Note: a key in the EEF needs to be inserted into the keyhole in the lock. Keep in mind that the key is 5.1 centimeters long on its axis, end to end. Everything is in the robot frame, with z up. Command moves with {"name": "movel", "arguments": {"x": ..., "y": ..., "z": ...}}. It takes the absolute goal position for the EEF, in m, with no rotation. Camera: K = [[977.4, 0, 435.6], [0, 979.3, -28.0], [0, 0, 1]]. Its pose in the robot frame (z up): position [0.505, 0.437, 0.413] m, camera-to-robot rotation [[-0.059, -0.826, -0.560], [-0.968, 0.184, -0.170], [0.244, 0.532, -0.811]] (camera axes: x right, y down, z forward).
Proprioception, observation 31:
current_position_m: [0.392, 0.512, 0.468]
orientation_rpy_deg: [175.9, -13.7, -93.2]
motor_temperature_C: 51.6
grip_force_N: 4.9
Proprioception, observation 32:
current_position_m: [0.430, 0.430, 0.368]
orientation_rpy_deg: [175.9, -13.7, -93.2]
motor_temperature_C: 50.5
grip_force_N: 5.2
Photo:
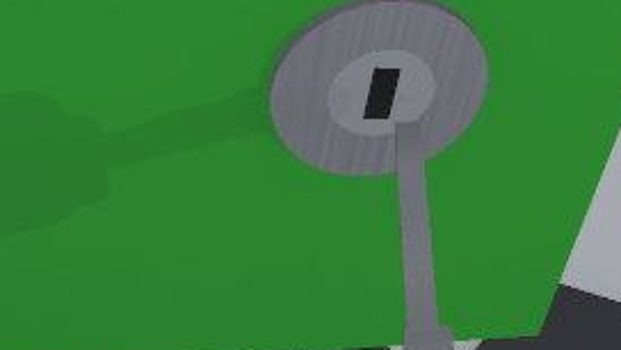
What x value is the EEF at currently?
0.430 m
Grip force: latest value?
5.2 N
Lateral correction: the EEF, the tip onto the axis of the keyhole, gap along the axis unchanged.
{"name": "movel", "arguments": {"x": 0.429, "y": 0.431, "z": 0.368}}
